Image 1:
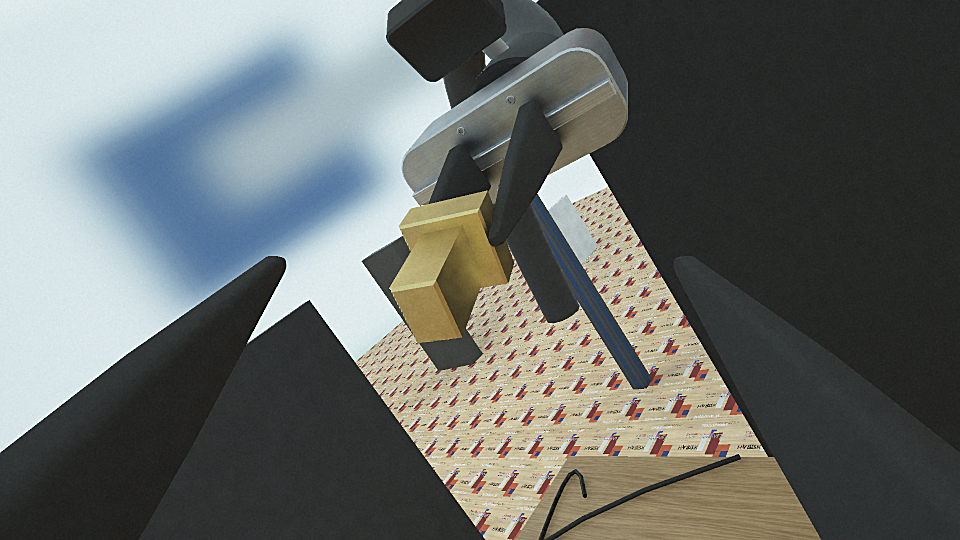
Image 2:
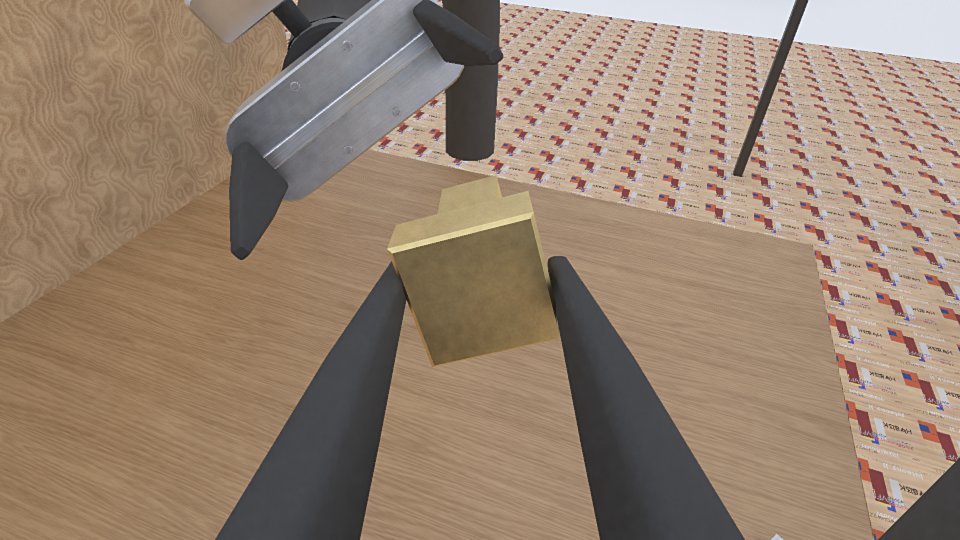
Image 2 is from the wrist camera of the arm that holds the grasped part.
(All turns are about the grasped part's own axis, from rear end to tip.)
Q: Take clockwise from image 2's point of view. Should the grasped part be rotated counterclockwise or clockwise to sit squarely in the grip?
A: Clockwise
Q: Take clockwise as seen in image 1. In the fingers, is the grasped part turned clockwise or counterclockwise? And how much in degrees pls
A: Clockwise, 15°
